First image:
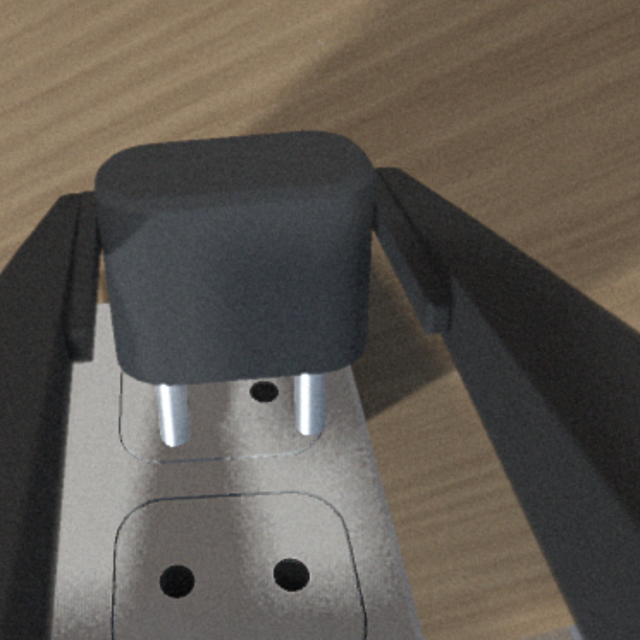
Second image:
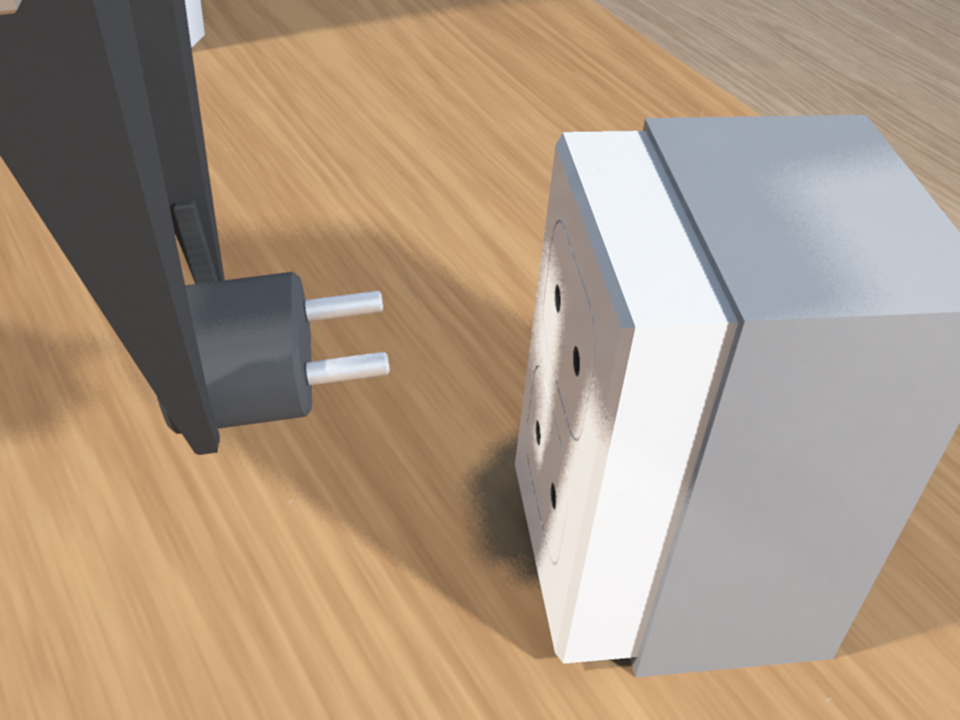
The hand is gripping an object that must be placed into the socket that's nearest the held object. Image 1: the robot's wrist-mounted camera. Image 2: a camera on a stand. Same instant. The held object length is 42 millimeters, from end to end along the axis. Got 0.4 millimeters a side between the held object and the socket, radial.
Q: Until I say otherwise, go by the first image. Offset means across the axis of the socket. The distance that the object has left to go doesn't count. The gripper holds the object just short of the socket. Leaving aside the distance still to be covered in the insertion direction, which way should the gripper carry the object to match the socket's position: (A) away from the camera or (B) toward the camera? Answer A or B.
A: B
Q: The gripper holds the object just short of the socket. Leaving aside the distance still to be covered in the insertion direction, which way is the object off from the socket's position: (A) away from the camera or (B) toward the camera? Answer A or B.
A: A
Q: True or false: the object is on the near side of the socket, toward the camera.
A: False
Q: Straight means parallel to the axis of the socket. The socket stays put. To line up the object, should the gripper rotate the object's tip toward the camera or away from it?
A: Rotate the tip 7° away from the camera.
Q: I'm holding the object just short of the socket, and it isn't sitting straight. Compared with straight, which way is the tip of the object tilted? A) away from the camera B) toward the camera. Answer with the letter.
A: B
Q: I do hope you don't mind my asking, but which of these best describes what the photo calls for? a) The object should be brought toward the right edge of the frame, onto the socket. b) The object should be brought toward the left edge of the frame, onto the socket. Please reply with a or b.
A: b
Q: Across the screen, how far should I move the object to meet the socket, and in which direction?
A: 2.4 mm to the left
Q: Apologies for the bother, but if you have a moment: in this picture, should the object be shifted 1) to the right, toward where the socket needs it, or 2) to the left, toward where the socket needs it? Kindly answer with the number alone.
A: 2
